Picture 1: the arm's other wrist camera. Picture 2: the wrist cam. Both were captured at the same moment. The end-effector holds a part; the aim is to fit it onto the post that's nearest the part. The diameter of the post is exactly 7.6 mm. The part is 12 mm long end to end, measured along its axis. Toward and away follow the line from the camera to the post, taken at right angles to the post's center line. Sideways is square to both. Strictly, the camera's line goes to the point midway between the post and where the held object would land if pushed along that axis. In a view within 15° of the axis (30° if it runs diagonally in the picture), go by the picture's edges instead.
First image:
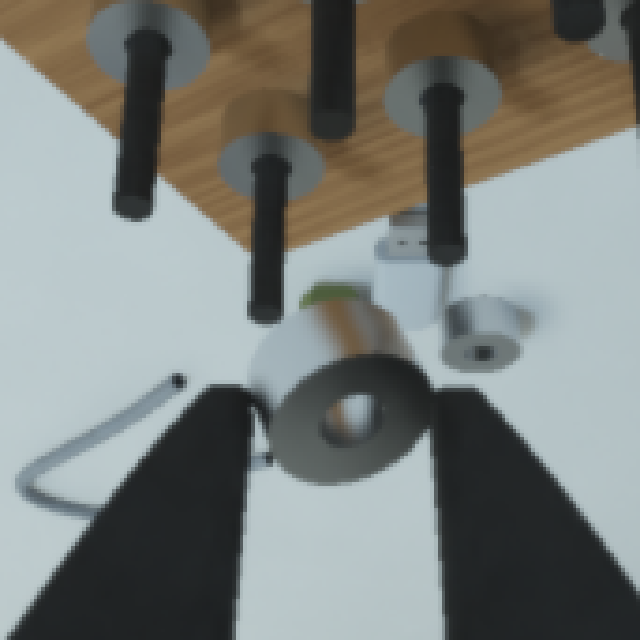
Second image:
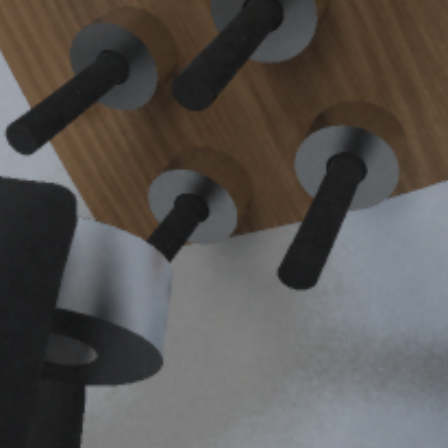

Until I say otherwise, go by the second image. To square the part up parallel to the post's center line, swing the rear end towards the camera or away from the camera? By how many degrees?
5.6 degrees towards

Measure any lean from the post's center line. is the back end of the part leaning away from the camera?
yes

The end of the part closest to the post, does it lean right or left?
It leans left.

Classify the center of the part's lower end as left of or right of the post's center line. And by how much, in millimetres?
4 mm right
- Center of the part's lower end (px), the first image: (327, 366)
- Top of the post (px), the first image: (331, 126)
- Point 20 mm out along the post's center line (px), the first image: (330, 229)
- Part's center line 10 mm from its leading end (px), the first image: (348, 412)
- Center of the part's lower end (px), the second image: (72, 263)
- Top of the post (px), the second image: (192, 92)
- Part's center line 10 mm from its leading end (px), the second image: (56, 334)
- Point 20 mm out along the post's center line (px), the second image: (137, 149)
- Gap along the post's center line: 47 mm
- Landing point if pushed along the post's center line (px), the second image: (220, 98)
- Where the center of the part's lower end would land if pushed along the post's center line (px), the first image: (331, 104)
